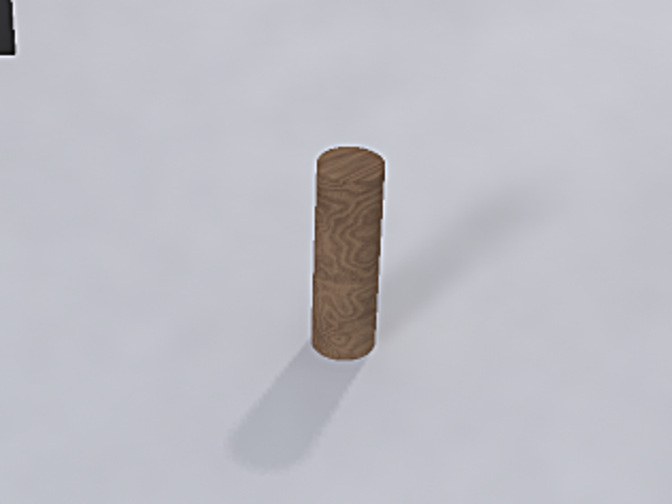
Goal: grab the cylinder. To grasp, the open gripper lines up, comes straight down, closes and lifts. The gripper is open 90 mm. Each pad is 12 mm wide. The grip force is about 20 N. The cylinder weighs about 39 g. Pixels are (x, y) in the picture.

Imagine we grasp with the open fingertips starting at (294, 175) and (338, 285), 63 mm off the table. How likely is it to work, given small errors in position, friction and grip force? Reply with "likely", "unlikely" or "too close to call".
too close to call
